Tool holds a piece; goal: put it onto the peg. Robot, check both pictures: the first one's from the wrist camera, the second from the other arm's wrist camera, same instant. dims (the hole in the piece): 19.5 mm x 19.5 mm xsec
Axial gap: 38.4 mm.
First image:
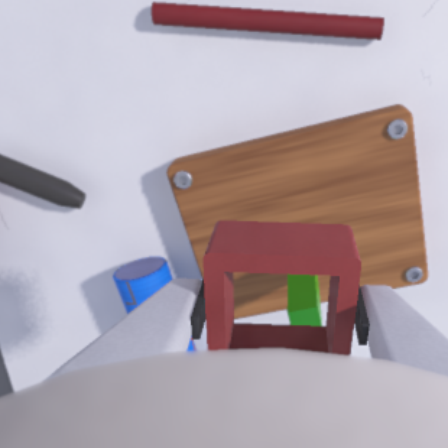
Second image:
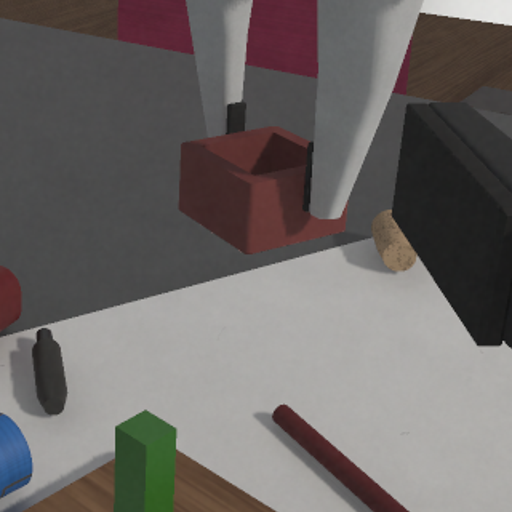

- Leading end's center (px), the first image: (281, 283)
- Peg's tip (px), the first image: (305, 322)
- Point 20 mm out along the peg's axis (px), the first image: (307, 361)
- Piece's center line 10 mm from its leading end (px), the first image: (280, 307)
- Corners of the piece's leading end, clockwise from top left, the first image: (214, 219), (352, 224), (340, 340), (218, 335)
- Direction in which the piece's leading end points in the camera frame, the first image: [0.03, -0.51, 0.86]
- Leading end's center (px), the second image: (259, 220)
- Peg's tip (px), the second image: (146, 427)
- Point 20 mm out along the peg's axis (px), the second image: (148, 344)
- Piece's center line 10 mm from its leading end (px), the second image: (262, 177)
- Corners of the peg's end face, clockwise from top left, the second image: (115, 426), (145, 409), (176, 428), (146, 446)
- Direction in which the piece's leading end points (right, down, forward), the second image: [0.00, 0.94, 0.34]
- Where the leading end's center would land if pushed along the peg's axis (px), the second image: (249, 372)
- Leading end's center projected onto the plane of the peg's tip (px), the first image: (283, 218)
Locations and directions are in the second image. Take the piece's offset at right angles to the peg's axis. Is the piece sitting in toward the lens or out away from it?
out
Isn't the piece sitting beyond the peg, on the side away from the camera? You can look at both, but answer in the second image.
Yes
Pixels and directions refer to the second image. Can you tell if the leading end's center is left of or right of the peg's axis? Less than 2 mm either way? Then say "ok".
Right
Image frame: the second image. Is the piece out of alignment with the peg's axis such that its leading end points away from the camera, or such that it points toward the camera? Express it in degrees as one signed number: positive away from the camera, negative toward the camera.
0.0
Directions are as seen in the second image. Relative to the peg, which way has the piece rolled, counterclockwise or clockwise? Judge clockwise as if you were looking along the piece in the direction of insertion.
Clockwise
